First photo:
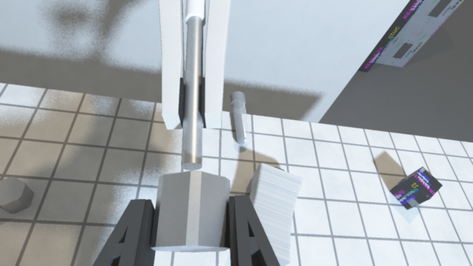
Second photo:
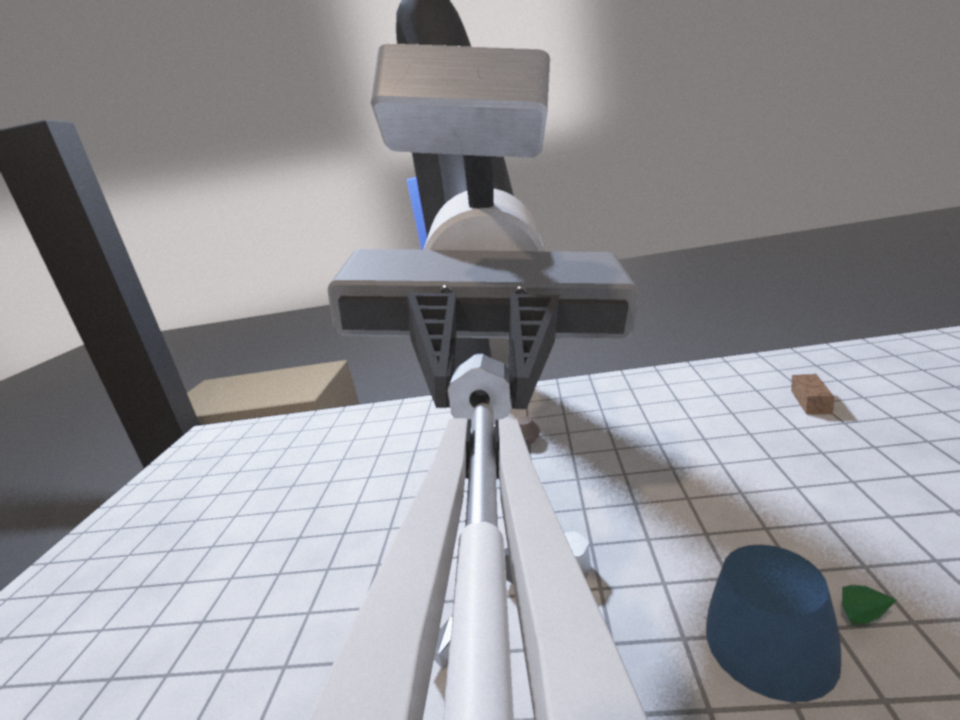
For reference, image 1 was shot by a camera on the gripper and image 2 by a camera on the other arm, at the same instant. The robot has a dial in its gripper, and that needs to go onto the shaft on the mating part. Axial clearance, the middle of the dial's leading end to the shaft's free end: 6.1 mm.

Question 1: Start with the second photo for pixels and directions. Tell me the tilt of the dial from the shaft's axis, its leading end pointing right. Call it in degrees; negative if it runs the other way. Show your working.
Leading end at [479, 399]
10 mm back along its center line: [481, 390]
If it were straight, that would be at [479, 390]
The difference has a component of 1.2 px right
At about 2.83 px/mm, that's 1.2 / 2.83 = 0.4 mm
Its tail end leans asin(0.4 / 10) = 2° that way, so its leading end points left
Answer: -2
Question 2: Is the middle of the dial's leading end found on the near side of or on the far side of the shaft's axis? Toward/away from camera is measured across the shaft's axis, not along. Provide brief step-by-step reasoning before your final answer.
The second photo: leading end at [479, 399], shaft at [483, 413]
The first photo: leading end at [194, 182], shaft at [191, 166]
Let g be the gap along the axis, d the offset away from the second photo's camera, and s the offset to the right in the second photo
s ≈ -1.3 mm
In the second photo it looks 4.6 mm out along the axis: 0.37 g - 0.93 d - 0.01 s = 4.6
In the first photo it looks 4.7 mm out along the axis: 0.93 g + 0.37 d + 0.04 s = 4.7
Solving: g = 6.1 mm, d = -2.5 mm
Answer: near side
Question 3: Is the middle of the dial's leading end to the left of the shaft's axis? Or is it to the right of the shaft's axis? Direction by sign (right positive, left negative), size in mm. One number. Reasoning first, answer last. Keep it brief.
Leading end at [479, 399], shaft at [483, 413]
Gap along the axis ≈ 6.1 mm
Pushed straight on, it lands at [479, 406]
Its miss has a component of 4.1 px left
Scale that way ≈ 3.09 px/mm
Offset = 4.1 / 3.09 = 1.3 mm
Answer: -1.3
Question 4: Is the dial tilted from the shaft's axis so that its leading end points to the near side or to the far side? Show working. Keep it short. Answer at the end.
Leading end at [479, 399]
10 mm back along its center line: [481, 390]
If it were straight, that would be at [479, 390]
The difference has a component of 0.8 px to the far side
At about 2.68 px/mm, that's 0.8 / 2.68 = 0.3 mm
Its tail end leans asin(0.3 / 10) = 2° that way, so its leading end points to the near side
Answer: near side
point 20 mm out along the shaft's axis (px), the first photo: [190, 230]
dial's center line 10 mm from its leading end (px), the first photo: [192, 215]
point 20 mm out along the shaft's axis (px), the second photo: [483, 393]
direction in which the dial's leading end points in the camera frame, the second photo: [-0.05, 0.24, -0.97]
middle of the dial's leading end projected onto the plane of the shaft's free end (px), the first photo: [195, 163]
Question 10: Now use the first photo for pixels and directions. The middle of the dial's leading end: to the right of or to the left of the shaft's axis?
right
